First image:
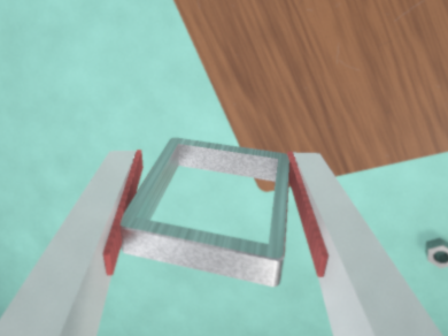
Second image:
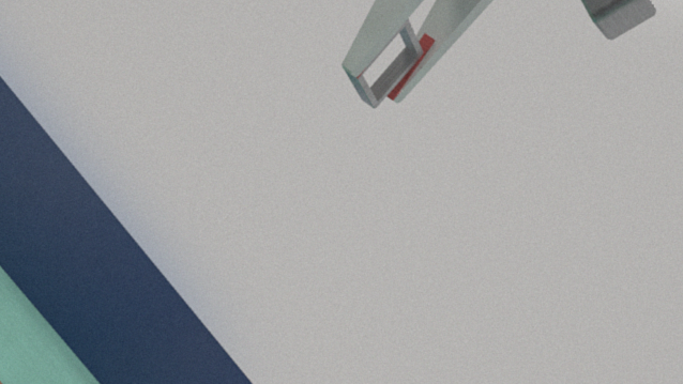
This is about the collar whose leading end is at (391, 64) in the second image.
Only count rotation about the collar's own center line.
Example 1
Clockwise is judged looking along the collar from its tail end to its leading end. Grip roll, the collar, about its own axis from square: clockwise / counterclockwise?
Counterclockwise
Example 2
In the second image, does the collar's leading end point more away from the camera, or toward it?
Toward
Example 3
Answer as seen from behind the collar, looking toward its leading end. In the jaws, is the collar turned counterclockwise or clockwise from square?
Counterclockwise
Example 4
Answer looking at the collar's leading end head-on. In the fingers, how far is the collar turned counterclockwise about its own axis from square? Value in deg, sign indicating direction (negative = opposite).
-13
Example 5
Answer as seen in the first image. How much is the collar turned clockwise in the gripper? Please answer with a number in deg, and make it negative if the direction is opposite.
13
